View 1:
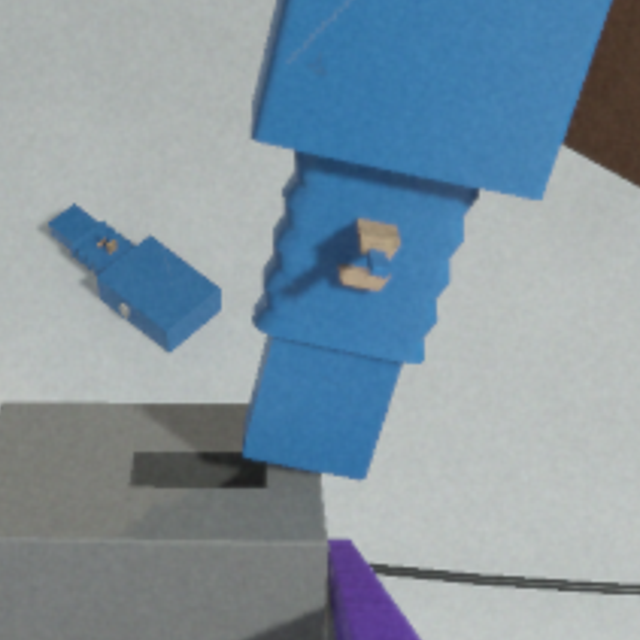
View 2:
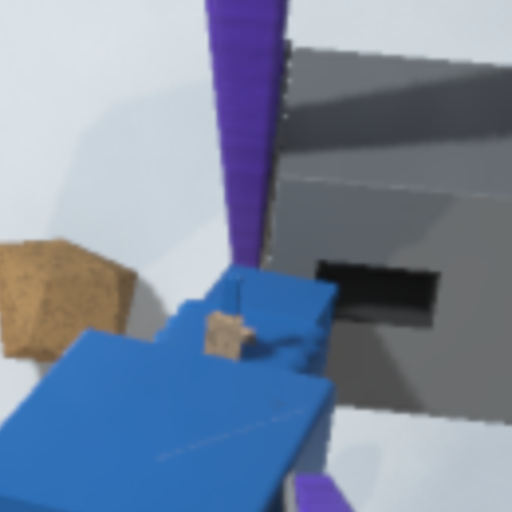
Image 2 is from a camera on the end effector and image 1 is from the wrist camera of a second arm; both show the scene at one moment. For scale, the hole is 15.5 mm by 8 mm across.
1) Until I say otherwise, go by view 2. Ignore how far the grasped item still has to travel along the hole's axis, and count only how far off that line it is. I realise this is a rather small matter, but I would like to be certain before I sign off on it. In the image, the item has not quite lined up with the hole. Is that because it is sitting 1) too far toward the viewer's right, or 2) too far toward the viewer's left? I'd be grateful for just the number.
2
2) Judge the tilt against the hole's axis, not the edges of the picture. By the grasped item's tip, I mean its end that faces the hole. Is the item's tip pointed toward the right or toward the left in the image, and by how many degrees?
Toward the right, 12°
